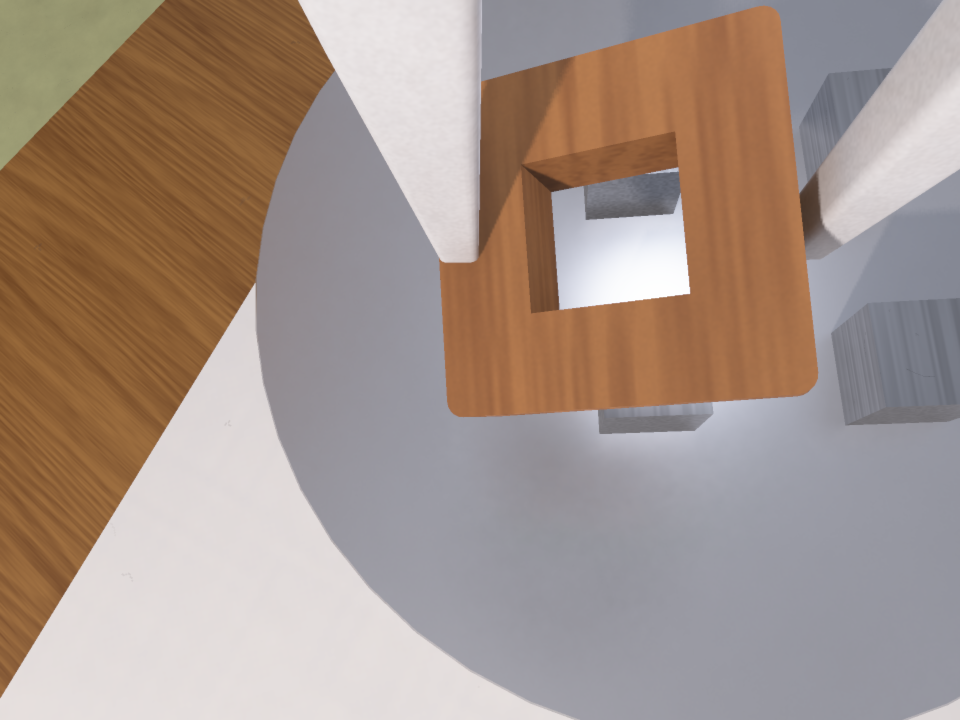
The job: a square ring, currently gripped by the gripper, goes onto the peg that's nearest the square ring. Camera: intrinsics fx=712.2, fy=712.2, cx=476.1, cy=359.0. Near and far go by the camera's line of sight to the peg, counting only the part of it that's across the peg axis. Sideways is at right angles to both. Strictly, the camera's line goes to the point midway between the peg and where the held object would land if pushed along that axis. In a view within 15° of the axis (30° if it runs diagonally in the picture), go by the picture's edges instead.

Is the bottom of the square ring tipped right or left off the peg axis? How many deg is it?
right, 13 degrees
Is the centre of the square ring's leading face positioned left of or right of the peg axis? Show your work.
Bottom at [623, 247], peg at [654, 364]
Gap along the axis ≈ 41.4 mm
Pushed straight on, it lands at [608, 320]
Its miss has a component of 56.9 px left
Scale that way ≈ 4.45 px/mm
Offset = 56.9 / 4.45 = 12.8 mm
=> left
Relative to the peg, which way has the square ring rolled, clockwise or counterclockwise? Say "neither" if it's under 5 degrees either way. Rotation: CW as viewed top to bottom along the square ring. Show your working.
Across its bottom, its midline runs from [476, 270] to [797, 219]
Matched to the peg, that would run from [476, 270] to [797, 219]
So it's rolled about 0°
=> neither
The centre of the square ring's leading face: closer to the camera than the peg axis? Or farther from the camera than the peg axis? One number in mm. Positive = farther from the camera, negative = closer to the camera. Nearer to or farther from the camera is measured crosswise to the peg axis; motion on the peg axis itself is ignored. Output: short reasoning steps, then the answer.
Bottom at [623, 247], peg at [654, 364]
Gap along the axis ≈ 41.4 mm
Pushed straight on, it lands at [608, 320]
Its miss has a component of 28.5 px farther from the camera
Scale that way ≈ 4.18 px/mm
Offset = 28.5 / 4.18 = 6.8 mm
=> +6.8
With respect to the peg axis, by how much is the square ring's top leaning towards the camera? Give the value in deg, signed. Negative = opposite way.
+16
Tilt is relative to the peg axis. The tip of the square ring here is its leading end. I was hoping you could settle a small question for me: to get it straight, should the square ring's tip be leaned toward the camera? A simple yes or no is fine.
Yes
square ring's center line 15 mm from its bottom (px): [602, 227]
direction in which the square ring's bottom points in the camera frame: [0.40, 0.06, 0.91]
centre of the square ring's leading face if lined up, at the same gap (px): [683, 303]
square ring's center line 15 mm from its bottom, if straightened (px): [630, 207]
